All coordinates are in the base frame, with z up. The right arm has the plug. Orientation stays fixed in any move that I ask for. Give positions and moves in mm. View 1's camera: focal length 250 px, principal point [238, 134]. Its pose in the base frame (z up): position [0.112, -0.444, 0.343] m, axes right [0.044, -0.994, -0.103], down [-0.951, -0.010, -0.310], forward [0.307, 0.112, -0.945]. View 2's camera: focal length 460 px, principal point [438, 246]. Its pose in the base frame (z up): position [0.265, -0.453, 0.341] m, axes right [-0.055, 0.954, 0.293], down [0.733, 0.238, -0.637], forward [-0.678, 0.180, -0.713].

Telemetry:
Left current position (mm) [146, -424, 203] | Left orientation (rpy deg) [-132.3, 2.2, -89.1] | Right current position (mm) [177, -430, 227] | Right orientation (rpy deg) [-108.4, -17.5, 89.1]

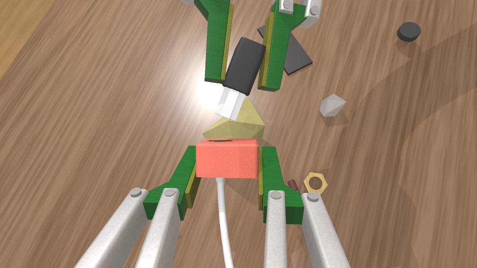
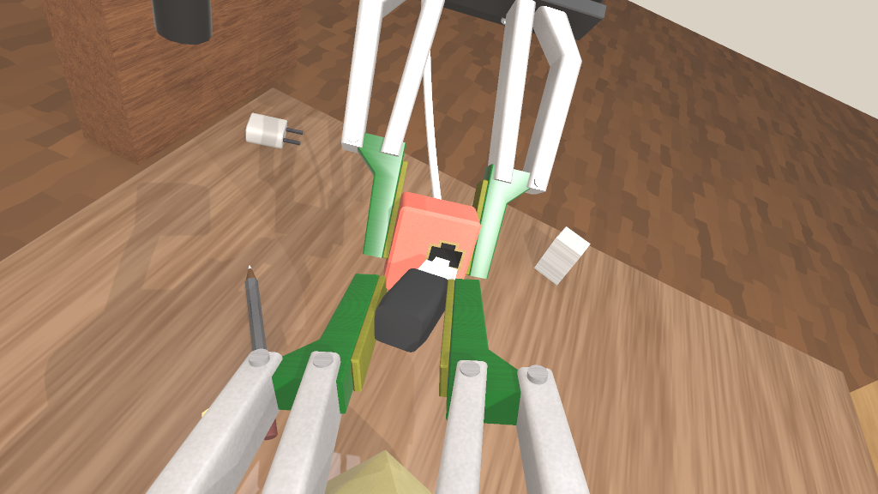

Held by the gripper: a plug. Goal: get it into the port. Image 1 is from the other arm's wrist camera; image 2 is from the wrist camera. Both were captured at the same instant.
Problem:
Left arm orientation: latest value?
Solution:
[-132.3, 2.2, -89.1]
